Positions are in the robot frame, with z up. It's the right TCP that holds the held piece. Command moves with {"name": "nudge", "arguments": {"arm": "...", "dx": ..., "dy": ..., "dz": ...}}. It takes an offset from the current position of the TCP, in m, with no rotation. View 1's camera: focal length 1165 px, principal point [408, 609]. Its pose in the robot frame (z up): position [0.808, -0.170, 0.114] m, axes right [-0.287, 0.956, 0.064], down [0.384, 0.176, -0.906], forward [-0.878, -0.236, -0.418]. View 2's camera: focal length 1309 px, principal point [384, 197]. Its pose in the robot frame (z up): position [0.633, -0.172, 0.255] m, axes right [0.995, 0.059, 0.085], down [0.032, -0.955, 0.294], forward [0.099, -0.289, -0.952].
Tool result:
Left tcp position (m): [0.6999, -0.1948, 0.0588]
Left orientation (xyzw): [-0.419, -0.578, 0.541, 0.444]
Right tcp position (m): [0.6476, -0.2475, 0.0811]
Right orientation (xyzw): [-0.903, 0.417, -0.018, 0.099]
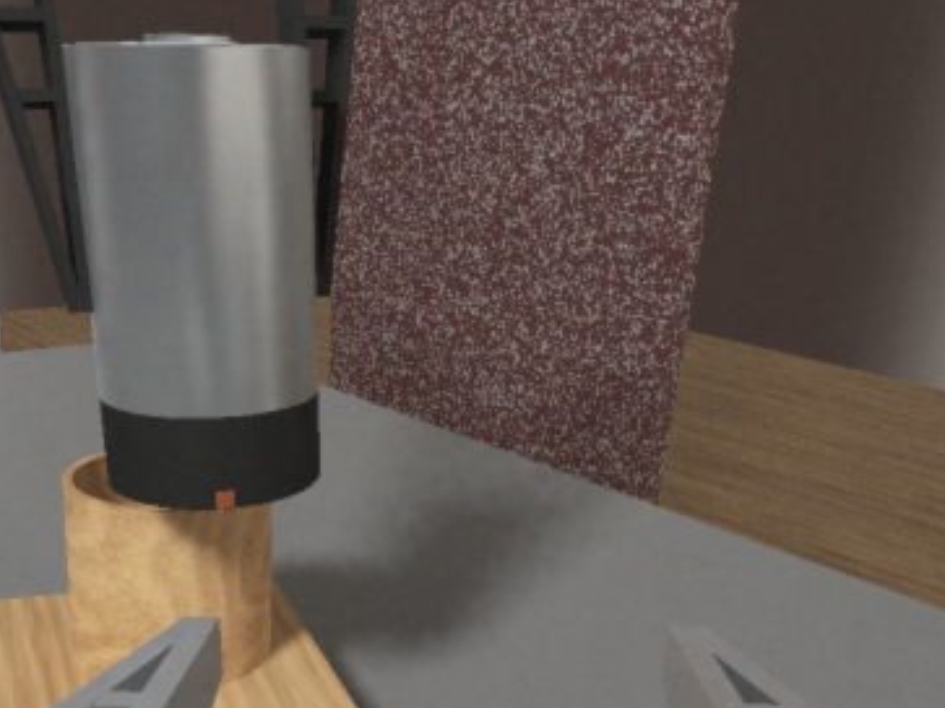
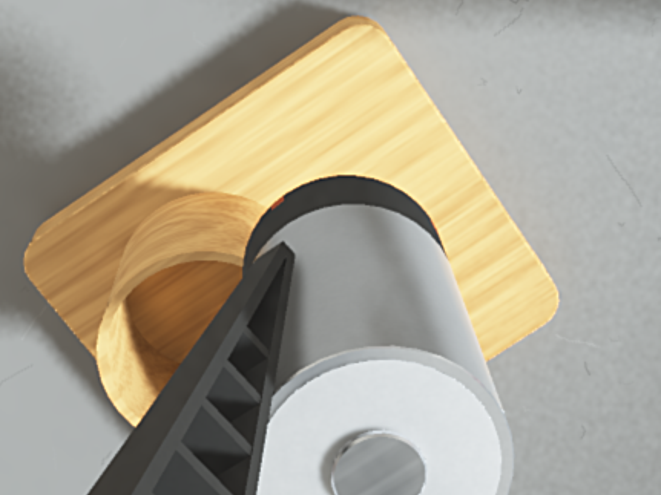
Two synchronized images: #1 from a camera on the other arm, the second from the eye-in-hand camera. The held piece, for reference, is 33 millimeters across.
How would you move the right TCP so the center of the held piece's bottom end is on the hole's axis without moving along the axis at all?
{"name": "nudge", "arguments": {"arm": "right", "dx": -0.0223, "dy": -0.0197, "dz": 0.0000}}
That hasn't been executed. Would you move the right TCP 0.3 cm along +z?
{"name": "nudge", "arguments": {"arm": "right", "dx": 0.0000, "dy": 0.0000, "dz": 0.0030}}
